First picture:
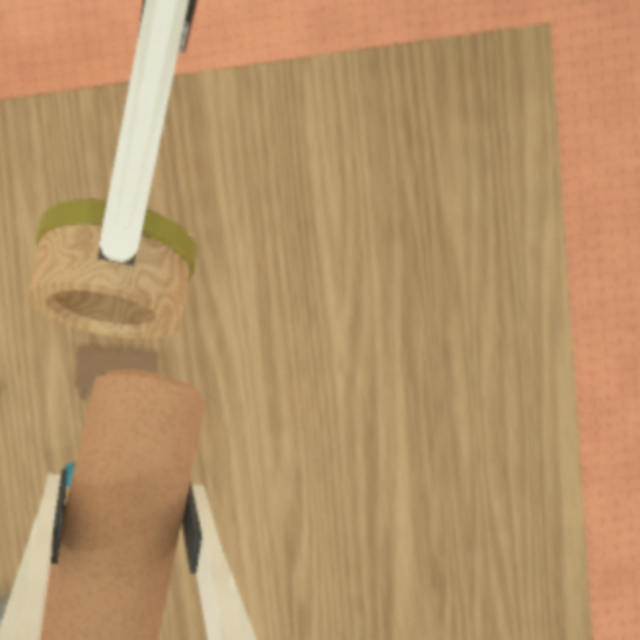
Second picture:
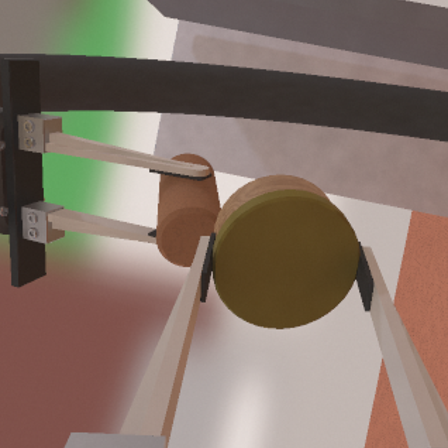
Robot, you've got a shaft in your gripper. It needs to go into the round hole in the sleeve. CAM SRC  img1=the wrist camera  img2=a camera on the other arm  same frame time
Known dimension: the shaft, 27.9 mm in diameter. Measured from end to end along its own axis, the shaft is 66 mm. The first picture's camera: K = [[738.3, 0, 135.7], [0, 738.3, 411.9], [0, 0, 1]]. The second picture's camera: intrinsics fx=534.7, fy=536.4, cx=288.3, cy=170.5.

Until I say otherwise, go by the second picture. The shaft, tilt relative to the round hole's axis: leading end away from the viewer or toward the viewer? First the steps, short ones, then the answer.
Leading end at (191, 240)
50 mm back along its center line: (188, 190)
If it were straight, that would be at (190, 193)
The difference has a component of 3.5 px toward the viewer
At about 1.9 px/mm, that's 3.5 / 1.9 = 1.8 mm
Its rear end leans asin(1.8 / 50) = 2° that way, so its leading end points away from the viewer
So: Away

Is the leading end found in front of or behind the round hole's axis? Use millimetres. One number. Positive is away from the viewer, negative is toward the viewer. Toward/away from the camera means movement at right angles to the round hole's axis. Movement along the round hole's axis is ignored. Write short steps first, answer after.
The second picture: leading end at (191, 240), round hole at (276, 233)
The first picture: leading end at (151, 385), round hole at (104, 313)
Let g be the gap along the axis, d the offset away from the second picture's camera, and s the offset to the right in the second picture
s ≈ -32.4 mm
In the second picture it looks 8.7 mm out along the axis: 0.47 g - 0.87 d - 0.16 s = 8.7
In the first picture it looks 15.1 mm out along the axis: 0.95 g + 0.05 d + 0.3 s = 15.1
Solving: g = 25.6 mm, d = 9.8 mm
So: 9.8

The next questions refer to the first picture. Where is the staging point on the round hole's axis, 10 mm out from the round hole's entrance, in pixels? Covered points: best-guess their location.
(97, 345)

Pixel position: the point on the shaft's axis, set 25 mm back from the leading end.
(130, 483)

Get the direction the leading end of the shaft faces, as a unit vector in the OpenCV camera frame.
[0.21, -0.95, 0.21]

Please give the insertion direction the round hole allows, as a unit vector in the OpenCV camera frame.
[0.18, -0.97, 0.18]

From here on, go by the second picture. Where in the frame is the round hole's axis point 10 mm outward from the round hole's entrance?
(272, 221)

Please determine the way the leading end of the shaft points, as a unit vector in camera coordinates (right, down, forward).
[0.19, 0.37, -0.91]

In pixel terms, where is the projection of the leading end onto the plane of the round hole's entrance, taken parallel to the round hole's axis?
(191, 272)

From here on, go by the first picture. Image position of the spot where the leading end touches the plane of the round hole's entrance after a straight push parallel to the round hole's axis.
(169, 289)

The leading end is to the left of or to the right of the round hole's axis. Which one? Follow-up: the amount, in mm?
Right, 16.2 mm

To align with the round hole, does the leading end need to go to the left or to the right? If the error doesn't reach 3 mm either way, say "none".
Left
